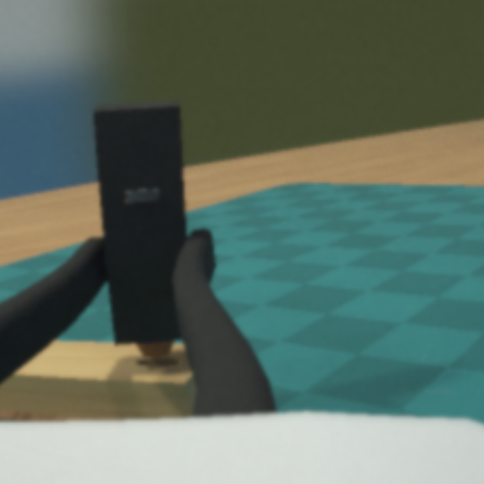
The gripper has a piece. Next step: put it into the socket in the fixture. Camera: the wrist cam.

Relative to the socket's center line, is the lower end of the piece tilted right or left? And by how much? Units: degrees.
Left, 3 degrees
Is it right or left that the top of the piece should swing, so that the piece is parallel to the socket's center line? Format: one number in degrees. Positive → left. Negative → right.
3
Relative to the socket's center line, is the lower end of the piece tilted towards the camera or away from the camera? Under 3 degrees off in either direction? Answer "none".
Away
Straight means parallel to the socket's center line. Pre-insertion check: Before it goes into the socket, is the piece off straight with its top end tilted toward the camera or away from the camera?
Its top end is tilted 5° toward the camera.
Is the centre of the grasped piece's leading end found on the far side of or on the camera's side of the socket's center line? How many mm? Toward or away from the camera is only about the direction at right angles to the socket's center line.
Camera's side, 0.1 mm
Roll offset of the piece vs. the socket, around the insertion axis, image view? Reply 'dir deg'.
ccw 24
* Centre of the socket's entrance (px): (158, 361)
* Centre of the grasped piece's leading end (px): (156, 354)
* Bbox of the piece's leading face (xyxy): [143, 352, 169, 357]
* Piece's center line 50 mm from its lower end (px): (138, 134)
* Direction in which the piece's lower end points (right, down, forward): [0.02, 0.97, 0.25]
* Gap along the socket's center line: 1.7 mm
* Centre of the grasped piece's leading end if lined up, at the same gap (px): (156, 354)
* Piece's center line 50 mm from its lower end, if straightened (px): (127, 133)
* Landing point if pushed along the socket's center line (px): (157, 361)
